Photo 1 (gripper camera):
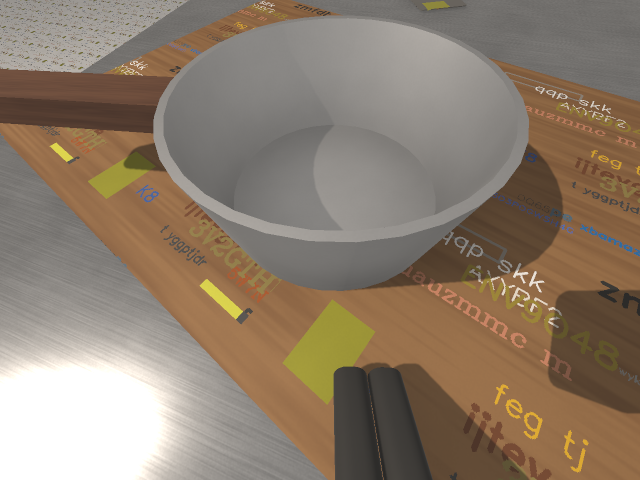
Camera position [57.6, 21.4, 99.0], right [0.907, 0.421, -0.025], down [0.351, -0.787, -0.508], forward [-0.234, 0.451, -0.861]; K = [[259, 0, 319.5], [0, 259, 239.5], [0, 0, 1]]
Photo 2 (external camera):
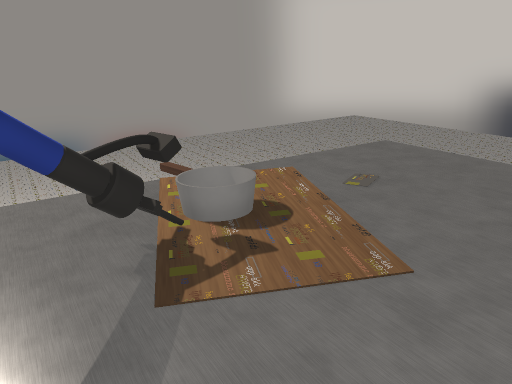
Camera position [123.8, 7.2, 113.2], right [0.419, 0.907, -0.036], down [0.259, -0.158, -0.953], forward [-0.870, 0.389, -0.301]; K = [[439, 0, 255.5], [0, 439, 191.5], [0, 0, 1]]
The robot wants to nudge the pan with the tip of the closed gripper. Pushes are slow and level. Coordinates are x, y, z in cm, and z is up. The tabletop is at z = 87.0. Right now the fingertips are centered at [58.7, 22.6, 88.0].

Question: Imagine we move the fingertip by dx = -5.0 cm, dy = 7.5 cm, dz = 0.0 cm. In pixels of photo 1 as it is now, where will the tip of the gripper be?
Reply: [326, 194]

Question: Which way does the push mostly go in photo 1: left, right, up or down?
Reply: up

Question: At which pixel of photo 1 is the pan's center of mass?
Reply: [321, 162]

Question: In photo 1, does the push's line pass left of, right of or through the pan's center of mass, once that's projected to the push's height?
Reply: Through it

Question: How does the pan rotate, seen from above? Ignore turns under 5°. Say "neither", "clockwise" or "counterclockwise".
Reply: neither

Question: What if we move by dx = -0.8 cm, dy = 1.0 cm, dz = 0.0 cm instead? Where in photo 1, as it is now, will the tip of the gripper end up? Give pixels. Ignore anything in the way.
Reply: [355, 341]

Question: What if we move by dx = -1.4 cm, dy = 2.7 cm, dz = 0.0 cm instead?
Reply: [357, 296]
